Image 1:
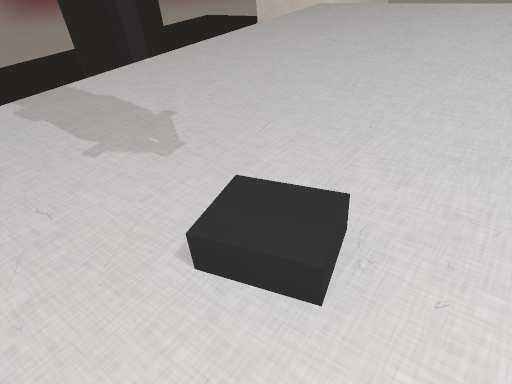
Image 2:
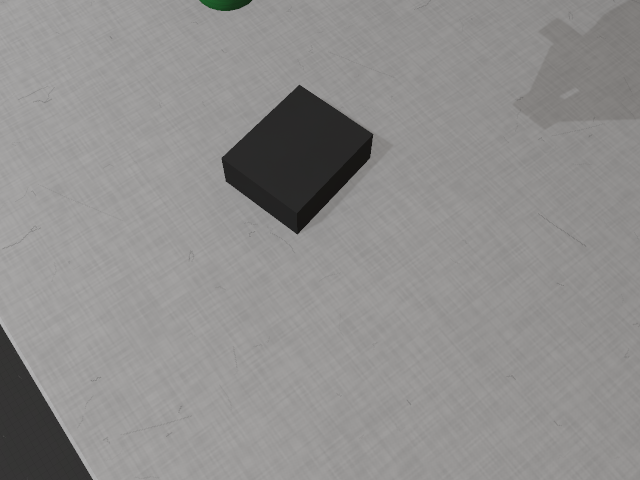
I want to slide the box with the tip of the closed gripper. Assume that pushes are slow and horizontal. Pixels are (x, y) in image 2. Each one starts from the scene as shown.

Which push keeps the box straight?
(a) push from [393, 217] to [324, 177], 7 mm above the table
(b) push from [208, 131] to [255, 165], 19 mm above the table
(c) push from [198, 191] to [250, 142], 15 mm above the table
(a)

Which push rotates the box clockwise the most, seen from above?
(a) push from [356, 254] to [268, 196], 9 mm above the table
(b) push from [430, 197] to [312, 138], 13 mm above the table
(a)

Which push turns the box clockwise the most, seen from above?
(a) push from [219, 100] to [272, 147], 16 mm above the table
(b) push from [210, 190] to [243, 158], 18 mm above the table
(b)
